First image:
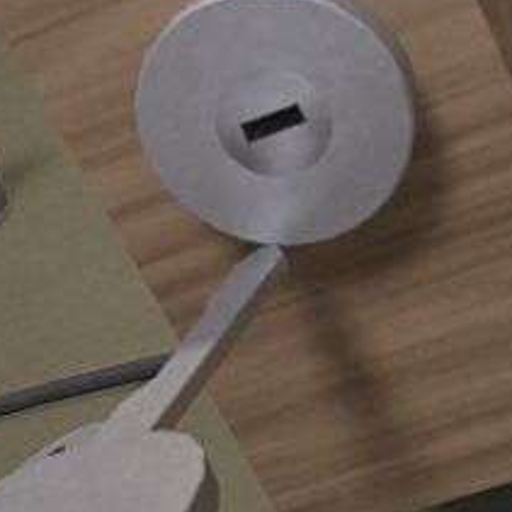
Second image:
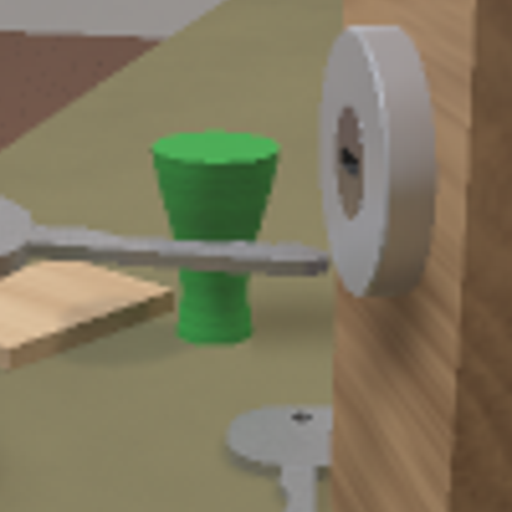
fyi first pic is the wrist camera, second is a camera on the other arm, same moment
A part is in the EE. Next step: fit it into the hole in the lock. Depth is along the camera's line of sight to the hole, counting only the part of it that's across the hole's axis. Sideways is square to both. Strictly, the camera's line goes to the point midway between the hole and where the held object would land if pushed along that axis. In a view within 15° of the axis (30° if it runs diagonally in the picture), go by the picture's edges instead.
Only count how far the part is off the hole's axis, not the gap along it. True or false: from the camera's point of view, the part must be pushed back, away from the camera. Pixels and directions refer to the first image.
False
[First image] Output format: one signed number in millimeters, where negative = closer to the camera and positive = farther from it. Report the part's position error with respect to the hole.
14.0
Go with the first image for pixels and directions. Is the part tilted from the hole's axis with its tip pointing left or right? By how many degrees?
Right, 8°
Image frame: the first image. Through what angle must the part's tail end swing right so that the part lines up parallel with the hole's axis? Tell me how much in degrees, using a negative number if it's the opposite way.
8
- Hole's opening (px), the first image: [273, 123]
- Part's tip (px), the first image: [271, 253]
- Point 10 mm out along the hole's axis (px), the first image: [250, 165]
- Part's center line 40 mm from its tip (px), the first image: [76, 506]
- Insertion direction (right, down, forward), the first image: [0.07, -0.32, 0.94]
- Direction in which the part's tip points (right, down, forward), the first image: [0.22, -0.30, 0.93]
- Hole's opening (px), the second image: [349, 162]
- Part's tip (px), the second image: [328, 262]
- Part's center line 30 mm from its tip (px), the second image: [63, 243]
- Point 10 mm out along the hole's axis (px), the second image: [258, 165]
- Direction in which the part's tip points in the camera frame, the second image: [0.99, 0.07, 0.08]
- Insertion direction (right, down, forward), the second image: [0.98, -0.03, 0.19]
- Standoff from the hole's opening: 0.3 mm
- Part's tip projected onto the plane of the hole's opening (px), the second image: [331, 262]
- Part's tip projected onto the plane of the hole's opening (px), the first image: [271, 252]
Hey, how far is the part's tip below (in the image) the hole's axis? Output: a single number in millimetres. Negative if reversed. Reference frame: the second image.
10.9
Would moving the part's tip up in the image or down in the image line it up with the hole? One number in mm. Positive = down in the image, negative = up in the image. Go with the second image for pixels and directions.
-10.9
